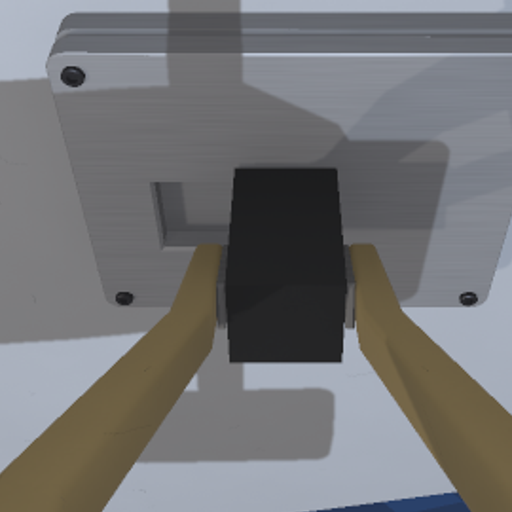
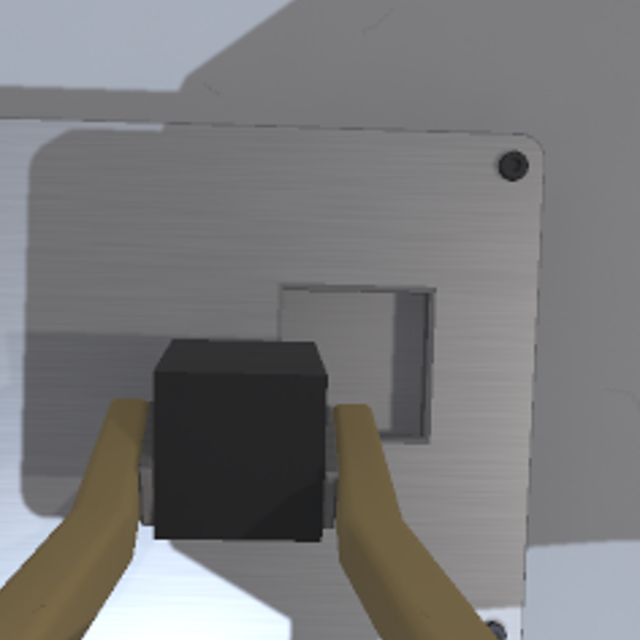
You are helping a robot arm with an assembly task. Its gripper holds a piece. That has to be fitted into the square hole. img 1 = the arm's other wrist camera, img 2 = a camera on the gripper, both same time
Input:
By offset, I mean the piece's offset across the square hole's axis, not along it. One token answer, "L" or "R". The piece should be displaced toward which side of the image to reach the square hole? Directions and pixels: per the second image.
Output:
R
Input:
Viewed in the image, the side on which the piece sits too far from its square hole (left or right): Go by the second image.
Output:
Left
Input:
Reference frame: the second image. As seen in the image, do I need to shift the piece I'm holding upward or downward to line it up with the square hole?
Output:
upward
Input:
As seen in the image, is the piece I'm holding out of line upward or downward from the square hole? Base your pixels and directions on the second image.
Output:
downward
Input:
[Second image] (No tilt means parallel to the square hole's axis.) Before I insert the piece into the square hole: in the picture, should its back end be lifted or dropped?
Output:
Lifted
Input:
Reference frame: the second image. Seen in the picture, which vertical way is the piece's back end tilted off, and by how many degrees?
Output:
Down, 7°
